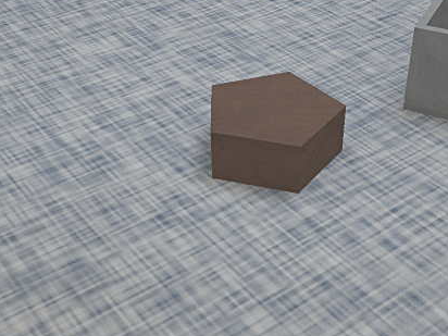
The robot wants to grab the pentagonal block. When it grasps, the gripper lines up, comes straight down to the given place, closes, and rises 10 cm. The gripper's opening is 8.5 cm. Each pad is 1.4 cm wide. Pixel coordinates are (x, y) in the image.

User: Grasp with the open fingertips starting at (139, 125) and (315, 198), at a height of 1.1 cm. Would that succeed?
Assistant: No.
